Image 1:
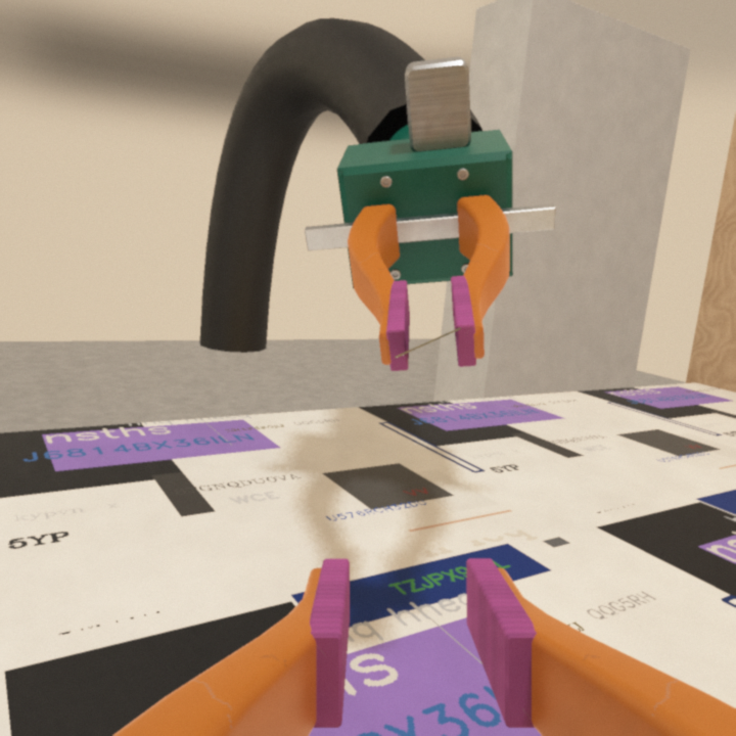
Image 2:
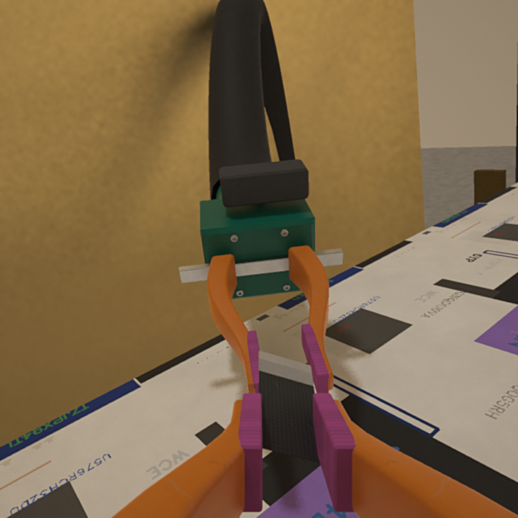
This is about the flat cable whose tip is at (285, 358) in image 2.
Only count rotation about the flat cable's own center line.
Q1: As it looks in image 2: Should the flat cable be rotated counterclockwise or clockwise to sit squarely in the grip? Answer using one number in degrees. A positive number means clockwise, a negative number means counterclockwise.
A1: -20
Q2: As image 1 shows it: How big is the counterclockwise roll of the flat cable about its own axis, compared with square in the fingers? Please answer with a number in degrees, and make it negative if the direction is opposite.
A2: 20
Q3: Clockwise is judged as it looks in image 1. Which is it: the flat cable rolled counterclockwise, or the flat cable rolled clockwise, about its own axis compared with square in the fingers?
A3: counterclockwise
